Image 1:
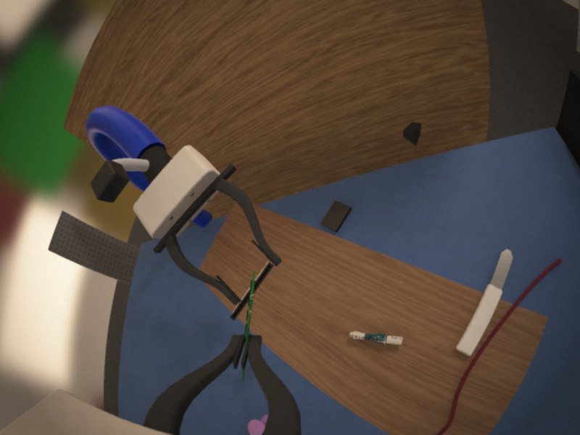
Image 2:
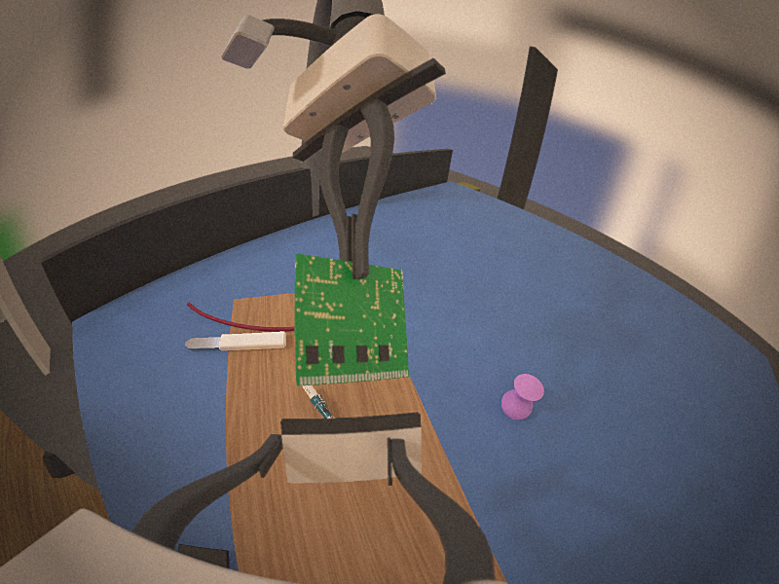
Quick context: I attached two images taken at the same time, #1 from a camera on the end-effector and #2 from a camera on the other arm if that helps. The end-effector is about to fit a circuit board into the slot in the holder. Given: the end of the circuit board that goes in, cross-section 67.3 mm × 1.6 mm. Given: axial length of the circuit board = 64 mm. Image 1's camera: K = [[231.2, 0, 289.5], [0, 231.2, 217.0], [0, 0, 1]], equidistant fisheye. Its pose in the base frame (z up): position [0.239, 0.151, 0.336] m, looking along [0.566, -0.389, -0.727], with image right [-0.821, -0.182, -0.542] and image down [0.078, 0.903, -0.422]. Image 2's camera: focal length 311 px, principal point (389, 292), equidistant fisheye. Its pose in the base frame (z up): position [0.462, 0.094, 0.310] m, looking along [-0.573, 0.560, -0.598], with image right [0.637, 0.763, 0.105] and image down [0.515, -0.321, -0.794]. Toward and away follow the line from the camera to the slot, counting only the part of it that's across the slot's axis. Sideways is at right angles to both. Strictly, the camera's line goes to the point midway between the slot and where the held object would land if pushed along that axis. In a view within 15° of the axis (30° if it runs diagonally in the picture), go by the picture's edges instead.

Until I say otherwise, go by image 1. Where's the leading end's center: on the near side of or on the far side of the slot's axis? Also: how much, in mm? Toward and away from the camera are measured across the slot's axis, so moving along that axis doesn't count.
Far side, 6.0 mm
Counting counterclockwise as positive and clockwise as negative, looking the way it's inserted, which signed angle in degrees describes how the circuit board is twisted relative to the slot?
26°
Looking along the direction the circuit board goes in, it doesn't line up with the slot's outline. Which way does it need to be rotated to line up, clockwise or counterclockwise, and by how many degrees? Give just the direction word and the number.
clockwise 26
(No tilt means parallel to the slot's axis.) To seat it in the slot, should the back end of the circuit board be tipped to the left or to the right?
left
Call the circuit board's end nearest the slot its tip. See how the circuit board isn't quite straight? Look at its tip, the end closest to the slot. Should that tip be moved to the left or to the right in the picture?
Right
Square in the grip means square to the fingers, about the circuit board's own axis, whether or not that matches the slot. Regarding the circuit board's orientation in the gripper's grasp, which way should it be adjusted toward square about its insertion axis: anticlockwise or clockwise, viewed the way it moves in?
Anticlockwise
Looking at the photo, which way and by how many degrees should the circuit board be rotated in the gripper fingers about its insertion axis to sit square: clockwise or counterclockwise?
counterclockwise, 11°
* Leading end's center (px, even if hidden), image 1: (249, 306)
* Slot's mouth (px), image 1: (250, 293)
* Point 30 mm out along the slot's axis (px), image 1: (246, 303)
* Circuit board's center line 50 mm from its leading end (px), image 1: (247, 333)
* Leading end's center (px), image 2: (358, 381)
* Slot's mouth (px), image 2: (351, 418)
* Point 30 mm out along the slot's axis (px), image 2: (348, 360)
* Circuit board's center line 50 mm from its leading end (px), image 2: (354, 287)
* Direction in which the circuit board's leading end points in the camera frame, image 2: [0.06, 0.98, -0.21]
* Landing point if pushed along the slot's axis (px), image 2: (360, 415)
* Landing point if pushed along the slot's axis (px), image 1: (252, 300)
